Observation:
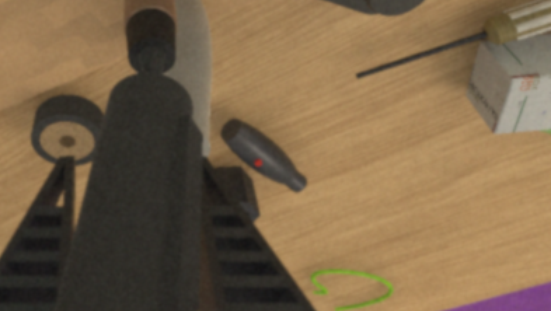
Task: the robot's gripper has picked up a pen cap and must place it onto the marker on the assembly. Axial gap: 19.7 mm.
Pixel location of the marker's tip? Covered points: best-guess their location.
x=152, y=77
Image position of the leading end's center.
x=150, y=106
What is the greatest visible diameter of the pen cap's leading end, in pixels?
85 px
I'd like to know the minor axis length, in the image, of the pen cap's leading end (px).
66 px
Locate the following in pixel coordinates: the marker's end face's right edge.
x=161, y=77
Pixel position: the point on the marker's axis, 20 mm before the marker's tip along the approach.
x=155, y=132
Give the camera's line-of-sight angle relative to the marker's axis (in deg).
39.1°
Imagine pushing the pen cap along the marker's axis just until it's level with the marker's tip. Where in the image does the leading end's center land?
x=148, y=53
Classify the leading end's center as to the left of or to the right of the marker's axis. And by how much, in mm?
Left, 1.0 mm
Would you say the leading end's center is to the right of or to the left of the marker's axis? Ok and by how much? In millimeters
Left, 1.0 mm
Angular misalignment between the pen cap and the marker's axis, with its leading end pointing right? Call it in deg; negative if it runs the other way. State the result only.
6.7
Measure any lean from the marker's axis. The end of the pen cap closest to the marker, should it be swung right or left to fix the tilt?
It should be swung left.
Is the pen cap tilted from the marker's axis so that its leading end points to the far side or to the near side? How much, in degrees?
Far side, 3.6°
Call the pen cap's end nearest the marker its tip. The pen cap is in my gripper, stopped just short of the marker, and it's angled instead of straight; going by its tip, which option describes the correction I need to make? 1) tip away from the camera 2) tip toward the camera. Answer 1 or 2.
2
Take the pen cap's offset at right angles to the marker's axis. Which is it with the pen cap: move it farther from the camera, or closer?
Move it farther from the camera, 7.9 mm.
